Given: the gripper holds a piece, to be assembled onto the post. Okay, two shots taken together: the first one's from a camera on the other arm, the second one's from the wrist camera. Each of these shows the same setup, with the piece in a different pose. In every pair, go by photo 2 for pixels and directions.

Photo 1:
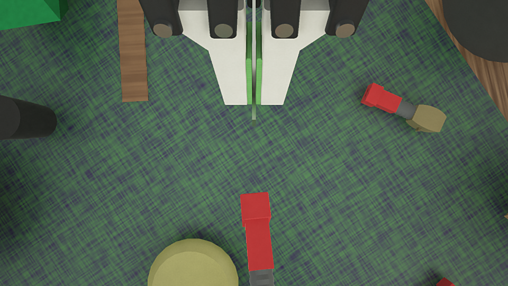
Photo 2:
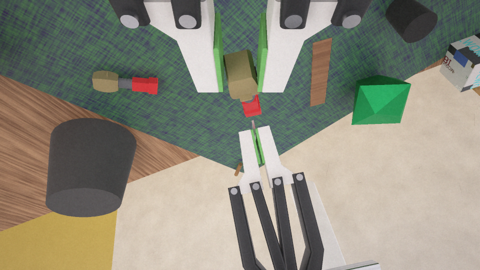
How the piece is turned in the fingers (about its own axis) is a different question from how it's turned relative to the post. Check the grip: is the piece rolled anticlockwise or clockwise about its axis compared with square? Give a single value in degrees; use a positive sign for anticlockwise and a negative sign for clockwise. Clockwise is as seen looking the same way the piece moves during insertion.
+11
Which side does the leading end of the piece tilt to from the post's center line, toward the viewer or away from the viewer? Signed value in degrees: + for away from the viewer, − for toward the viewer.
+7
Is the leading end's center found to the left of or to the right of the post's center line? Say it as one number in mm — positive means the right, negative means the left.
-0.5
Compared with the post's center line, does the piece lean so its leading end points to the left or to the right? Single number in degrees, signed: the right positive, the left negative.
+4
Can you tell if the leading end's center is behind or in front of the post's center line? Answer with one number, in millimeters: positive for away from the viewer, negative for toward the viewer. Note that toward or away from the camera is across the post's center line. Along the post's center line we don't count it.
+3.4
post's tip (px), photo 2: (253, 124)
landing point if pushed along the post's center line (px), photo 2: (252, 119)

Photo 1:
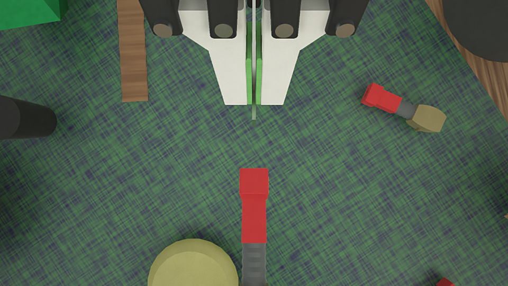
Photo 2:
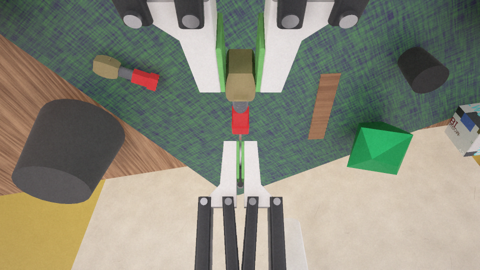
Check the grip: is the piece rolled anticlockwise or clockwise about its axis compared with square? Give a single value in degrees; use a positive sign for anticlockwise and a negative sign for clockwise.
0
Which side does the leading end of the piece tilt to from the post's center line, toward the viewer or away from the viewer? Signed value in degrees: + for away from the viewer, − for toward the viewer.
0
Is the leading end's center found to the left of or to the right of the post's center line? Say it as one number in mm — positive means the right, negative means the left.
0.0
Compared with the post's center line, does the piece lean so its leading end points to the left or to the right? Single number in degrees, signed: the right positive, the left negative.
0
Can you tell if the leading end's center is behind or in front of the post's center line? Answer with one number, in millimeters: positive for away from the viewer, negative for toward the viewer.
0.0
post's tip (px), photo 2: (240, 135)
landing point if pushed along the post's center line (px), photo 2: (240, 135)
